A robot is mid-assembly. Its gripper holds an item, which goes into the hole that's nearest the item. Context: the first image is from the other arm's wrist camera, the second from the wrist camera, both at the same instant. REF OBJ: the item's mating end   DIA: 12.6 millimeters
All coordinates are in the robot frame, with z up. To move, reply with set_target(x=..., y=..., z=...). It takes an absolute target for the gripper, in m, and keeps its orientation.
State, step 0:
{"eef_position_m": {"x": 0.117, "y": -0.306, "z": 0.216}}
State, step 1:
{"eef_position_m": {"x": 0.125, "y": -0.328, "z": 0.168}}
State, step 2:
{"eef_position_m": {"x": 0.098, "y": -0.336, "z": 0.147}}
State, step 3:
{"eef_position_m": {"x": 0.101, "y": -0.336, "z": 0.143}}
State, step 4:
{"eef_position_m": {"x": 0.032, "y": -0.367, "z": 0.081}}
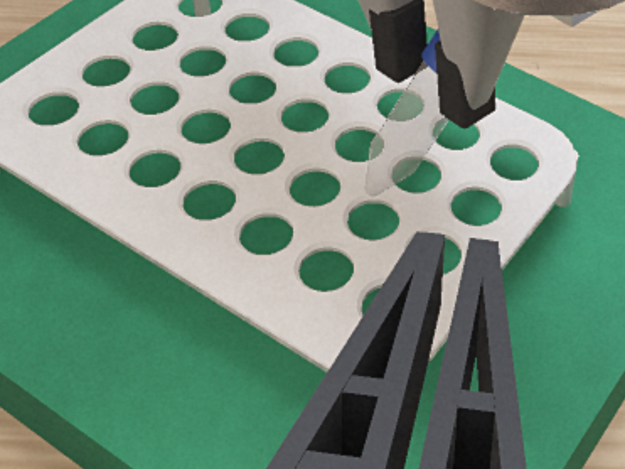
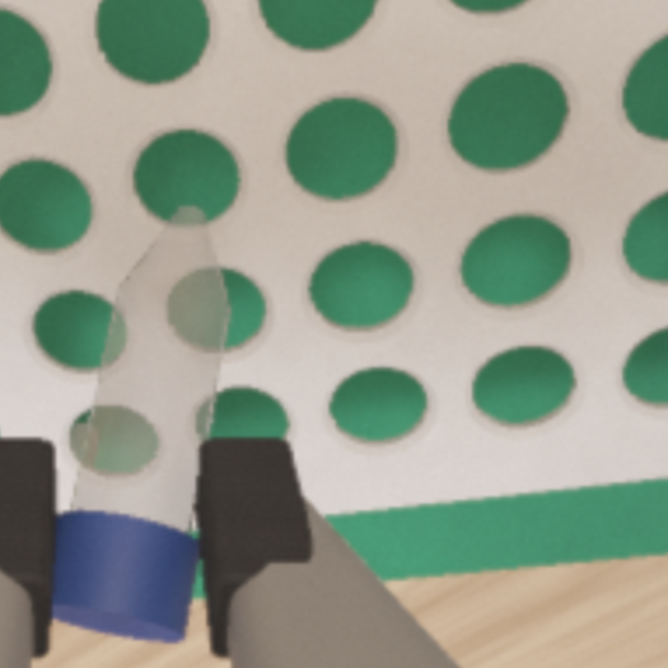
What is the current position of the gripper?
{"x": 0.032, "y": -0.367, "z": 0.081}
